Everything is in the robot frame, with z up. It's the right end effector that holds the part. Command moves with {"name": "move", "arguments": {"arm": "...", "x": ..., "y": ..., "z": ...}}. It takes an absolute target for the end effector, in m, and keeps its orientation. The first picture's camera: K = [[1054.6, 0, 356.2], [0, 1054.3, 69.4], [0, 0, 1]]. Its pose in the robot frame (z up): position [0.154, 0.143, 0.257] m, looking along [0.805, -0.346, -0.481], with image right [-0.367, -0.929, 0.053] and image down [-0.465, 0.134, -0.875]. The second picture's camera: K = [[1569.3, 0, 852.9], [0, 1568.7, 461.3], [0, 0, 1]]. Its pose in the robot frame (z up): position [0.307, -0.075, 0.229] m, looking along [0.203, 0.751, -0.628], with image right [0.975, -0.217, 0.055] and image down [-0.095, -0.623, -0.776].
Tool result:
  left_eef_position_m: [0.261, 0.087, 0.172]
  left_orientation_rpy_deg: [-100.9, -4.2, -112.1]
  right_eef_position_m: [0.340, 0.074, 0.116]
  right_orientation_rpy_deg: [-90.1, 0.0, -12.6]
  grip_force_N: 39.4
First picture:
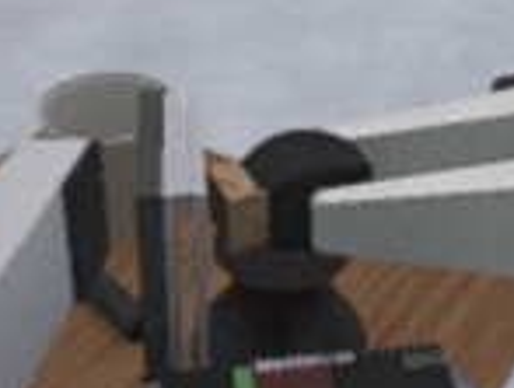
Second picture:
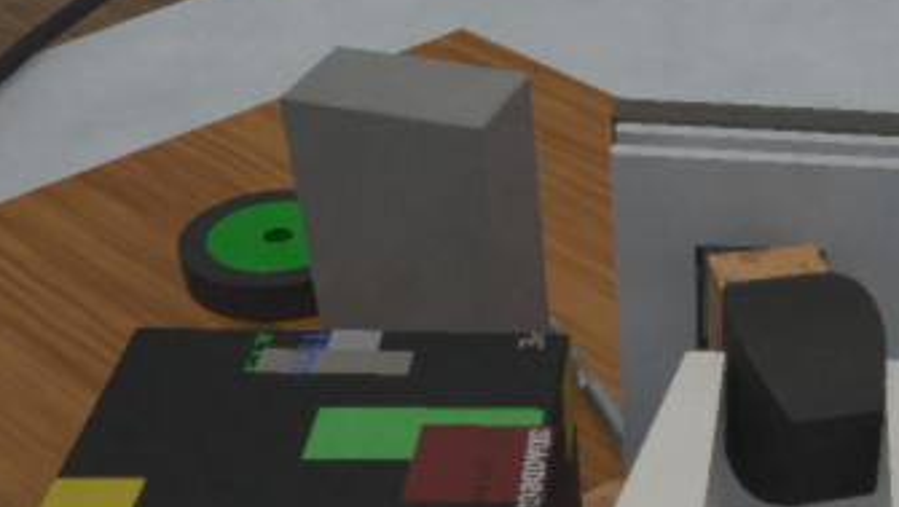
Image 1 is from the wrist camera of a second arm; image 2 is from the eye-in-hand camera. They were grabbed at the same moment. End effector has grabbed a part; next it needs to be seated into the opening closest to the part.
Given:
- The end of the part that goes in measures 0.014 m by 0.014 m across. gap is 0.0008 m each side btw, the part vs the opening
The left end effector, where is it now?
[0.261, 0.087, 0.172]
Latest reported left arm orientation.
[-100.9, -4.2, -112.1]
